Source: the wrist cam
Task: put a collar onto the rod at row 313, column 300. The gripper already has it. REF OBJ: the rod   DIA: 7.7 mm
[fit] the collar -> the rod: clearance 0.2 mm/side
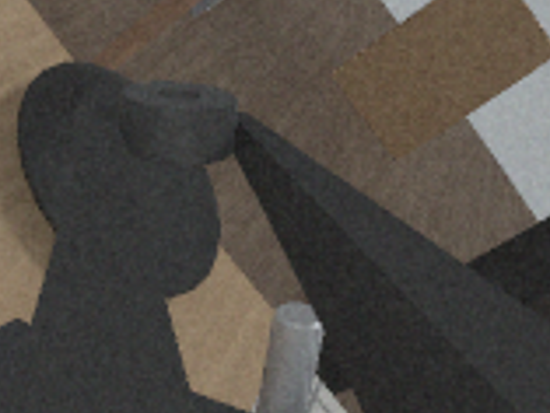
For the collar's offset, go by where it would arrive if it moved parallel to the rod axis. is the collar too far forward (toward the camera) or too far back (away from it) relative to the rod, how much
too far back, 37.0 mm
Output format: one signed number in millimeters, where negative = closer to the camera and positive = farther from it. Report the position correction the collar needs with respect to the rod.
-37.0
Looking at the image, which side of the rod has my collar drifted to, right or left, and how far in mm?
Left, 23.5 mm
